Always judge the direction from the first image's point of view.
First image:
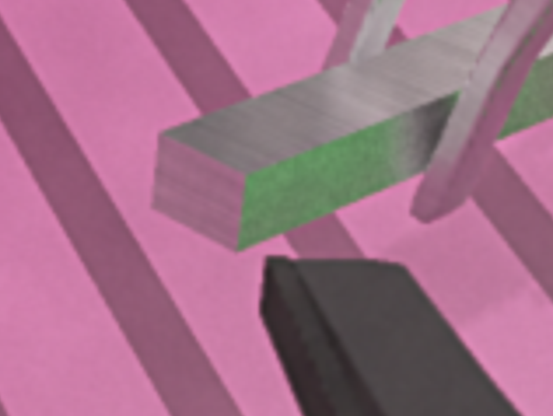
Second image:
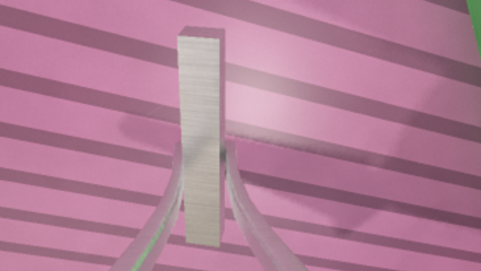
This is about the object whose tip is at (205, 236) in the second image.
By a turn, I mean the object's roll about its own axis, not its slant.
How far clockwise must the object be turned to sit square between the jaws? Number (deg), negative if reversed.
+14

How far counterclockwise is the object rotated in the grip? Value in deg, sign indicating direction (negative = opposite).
+14
